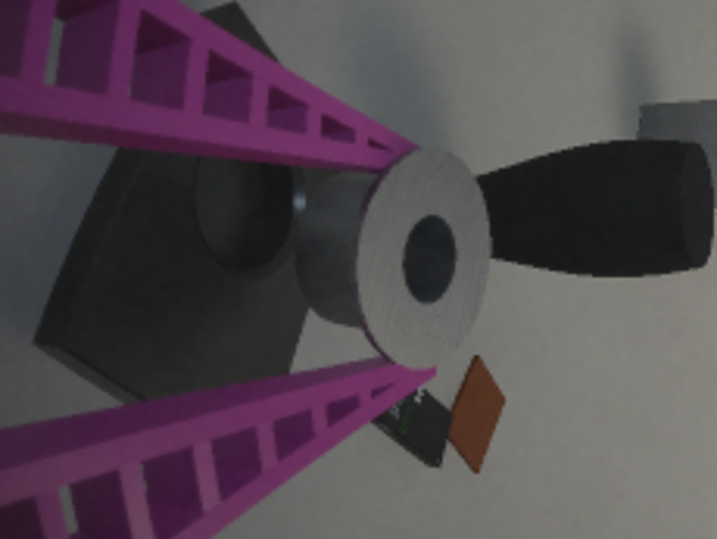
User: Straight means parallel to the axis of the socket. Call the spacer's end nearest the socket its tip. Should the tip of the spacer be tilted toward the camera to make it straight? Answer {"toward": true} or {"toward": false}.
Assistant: {"toward": true}

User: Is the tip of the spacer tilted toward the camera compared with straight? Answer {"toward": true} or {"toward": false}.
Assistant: {"toward": false}

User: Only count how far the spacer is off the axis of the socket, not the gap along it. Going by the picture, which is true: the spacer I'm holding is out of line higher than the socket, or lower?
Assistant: lower

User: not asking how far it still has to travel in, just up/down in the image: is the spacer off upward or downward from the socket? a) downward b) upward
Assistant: a

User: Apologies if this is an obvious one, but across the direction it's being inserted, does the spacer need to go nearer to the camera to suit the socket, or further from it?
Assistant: nearer

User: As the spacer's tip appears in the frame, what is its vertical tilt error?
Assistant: Tip tilted up

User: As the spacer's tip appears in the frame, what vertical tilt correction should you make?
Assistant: Tip tilted down
